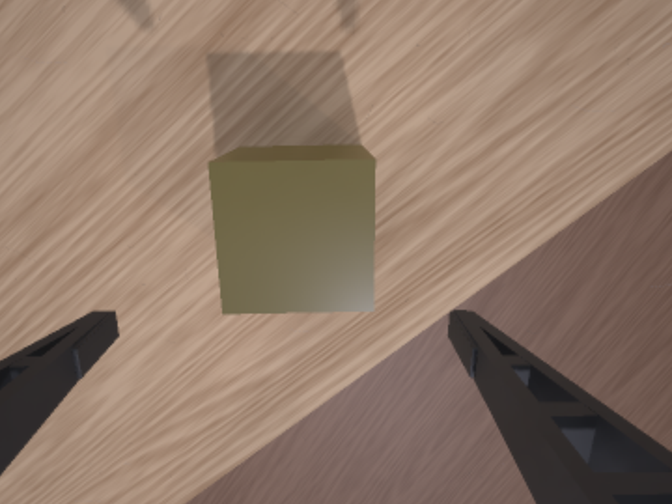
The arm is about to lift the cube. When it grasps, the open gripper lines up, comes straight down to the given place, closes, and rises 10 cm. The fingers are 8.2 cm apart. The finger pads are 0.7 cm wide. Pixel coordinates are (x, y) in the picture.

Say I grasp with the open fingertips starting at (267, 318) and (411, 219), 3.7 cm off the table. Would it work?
No.
